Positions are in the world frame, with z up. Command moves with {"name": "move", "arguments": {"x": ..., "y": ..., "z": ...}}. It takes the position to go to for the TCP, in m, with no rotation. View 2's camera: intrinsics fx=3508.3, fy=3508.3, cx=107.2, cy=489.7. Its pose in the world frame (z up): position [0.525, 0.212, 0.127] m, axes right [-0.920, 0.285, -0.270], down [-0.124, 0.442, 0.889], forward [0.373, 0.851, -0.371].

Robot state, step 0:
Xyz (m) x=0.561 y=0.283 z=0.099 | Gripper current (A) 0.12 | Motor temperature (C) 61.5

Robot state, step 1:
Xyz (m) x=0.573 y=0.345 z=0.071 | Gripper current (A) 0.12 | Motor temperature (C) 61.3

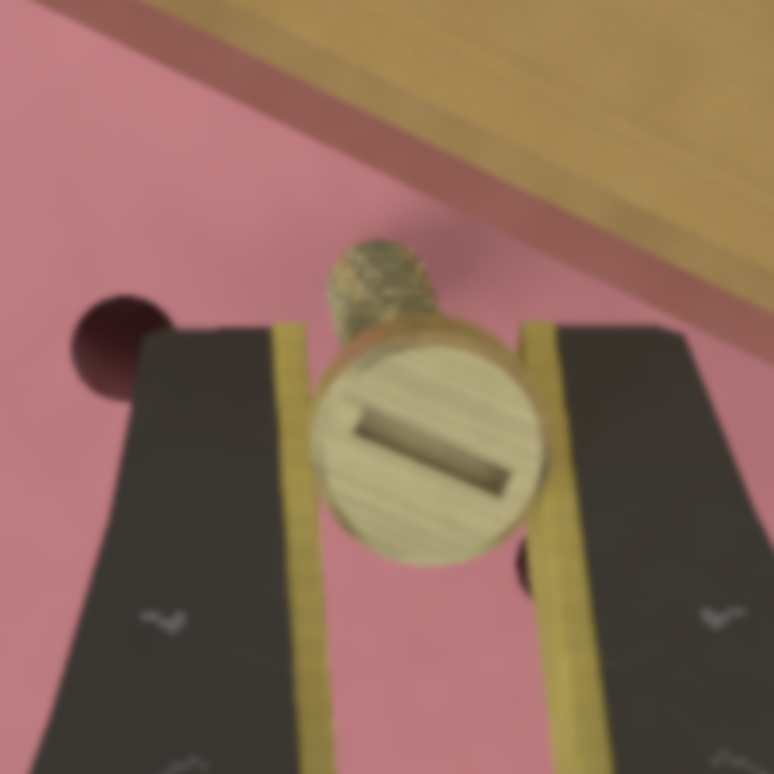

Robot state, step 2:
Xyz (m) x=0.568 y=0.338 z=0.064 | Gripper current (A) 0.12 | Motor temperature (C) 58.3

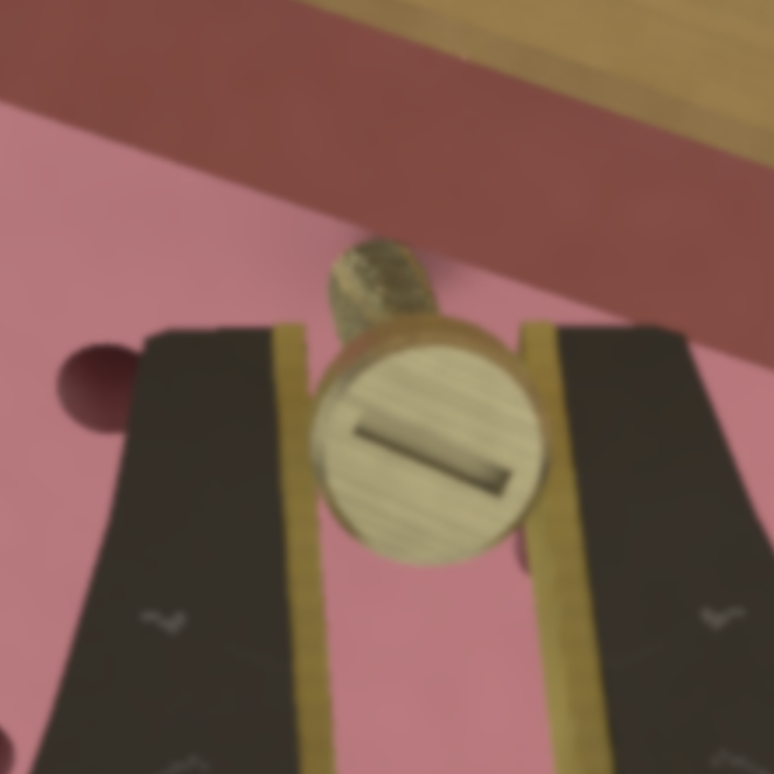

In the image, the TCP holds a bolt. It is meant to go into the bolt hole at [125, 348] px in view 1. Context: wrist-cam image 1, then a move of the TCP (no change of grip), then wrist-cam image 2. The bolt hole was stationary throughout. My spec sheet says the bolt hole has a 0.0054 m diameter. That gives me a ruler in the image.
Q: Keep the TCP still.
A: {"name": "move", "arguments": {"x": 0.568, "y": 0.338, "z": 0.064}}
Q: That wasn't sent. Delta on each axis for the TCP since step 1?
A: x=-0.005 y=-0.007 z=-0.007
